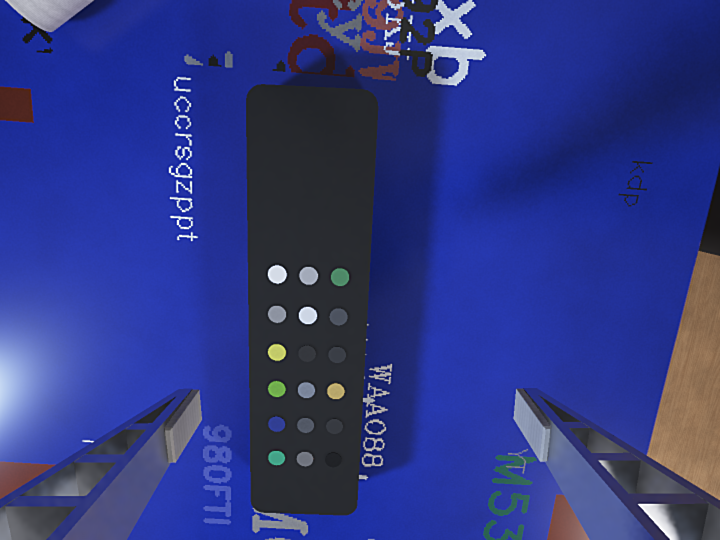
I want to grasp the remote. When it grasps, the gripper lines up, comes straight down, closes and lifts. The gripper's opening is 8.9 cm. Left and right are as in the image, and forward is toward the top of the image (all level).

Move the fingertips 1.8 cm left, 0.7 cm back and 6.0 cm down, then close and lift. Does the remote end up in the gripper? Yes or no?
Yes
